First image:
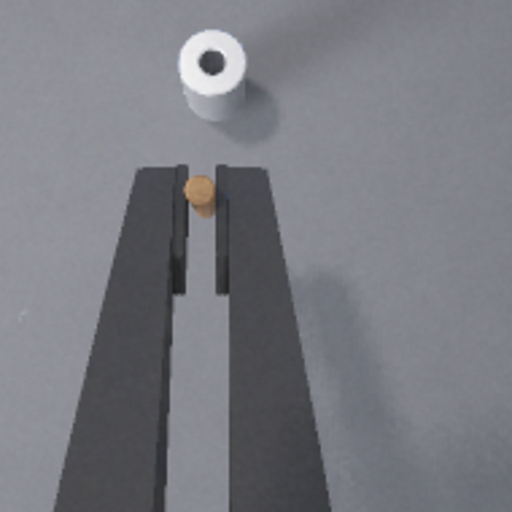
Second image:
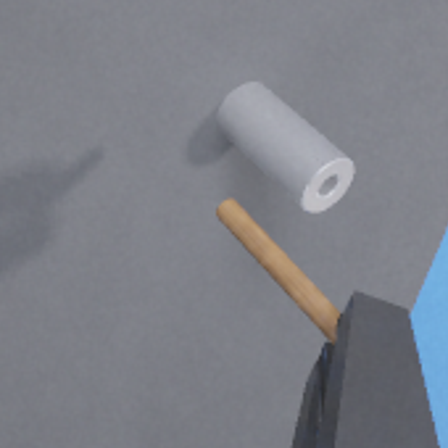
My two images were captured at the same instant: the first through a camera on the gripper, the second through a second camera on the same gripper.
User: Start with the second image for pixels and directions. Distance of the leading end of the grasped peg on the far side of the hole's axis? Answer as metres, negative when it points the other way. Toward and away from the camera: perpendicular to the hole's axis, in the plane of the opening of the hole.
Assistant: -0.0254

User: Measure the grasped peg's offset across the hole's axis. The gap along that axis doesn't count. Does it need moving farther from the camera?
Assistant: Yes.

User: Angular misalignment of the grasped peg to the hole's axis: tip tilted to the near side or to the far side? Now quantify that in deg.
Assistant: Far side, 1 deg

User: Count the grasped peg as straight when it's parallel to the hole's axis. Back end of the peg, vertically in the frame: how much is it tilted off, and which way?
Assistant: 2°, down

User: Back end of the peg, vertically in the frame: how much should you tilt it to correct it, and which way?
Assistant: 2°, up

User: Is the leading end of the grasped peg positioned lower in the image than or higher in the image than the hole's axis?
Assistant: Lower

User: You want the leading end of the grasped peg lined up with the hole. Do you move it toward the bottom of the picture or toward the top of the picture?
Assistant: Up
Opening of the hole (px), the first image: [212, 61]
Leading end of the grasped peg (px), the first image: [206, 207]
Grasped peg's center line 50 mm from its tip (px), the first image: [200, 190]
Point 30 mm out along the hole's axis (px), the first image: [207, 20]
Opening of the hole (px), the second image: [329, 186]
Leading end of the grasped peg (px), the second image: [225, 207]
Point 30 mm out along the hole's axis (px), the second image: [429, 277]
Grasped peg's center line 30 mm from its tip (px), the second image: [326, 317]
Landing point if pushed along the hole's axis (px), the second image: [220, 203]
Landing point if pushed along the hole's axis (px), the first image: [206, 207]
